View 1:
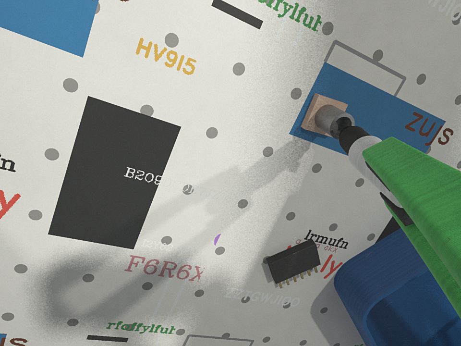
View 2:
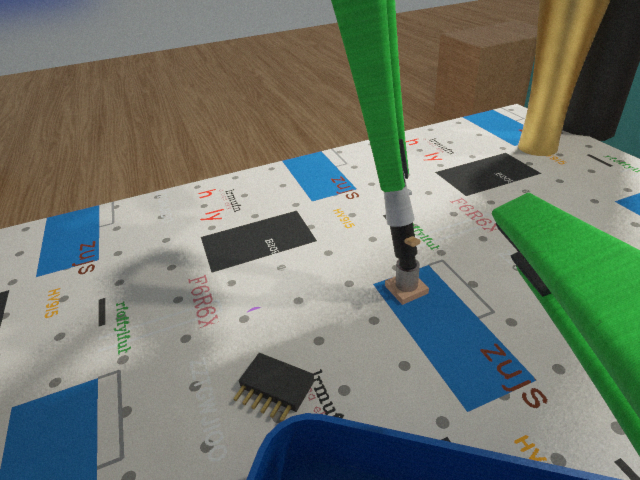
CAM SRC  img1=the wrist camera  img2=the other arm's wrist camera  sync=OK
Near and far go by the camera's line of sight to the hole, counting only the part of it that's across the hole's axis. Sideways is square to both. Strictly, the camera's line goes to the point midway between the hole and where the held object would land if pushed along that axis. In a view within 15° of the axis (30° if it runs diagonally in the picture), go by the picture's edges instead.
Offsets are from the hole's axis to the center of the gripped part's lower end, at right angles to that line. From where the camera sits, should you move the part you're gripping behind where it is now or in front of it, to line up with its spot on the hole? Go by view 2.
Behind
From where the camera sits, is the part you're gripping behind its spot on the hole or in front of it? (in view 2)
In front
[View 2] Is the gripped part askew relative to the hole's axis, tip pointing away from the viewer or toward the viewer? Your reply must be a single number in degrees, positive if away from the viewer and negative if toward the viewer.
-13
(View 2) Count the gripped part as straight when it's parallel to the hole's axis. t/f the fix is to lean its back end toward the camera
true
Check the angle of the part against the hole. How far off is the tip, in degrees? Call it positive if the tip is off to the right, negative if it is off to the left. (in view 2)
+11°
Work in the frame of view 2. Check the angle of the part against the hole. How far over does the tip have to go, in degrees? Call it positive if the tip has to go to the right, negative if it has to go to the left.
-11°
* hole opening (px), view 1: [342, 126]
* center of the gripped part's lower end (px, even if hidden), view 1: [348, 134]
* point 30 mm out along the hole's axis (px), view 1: [381, 150]
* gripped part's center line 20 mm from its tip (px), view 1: [362, 148]
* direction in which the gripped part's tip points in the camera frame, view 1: [0.02, -0.38, 0.92]
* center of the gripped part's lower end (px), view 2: [407, 264]
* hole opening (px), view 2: [407, 264]
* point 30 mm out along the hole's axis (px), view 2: [410, 221]
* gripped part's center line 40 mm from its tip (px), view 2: [396, 197]
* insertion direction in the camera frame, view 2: [0.06, 0.80, 0.60]
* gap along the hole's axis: 3.1 mm
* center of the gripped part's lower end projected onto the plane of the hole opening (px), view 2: [407, 268]
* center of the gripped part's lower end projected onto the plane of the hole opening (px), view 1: [345, 132]
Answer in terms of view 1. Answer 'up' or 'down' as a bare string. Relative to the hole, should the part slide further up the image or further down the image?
up
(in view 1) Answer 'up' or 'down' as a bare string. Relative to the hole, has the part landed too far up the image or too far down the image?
down
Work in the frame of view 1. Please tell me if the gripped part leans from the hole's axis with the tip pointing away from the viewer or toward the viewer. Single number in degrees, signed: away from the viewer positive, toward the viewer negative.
16
